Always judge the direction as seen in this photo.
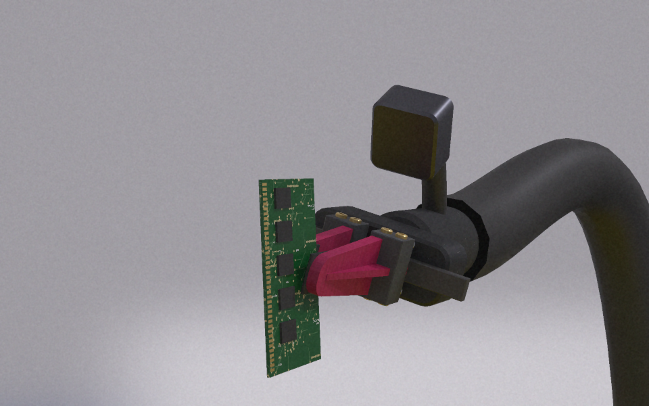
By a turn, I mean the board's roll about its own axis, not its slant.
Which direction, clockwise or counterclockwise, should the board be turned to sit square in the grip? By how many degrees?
clockwise, 18.8°
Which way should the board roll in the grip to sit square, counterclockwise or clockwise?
clockwise
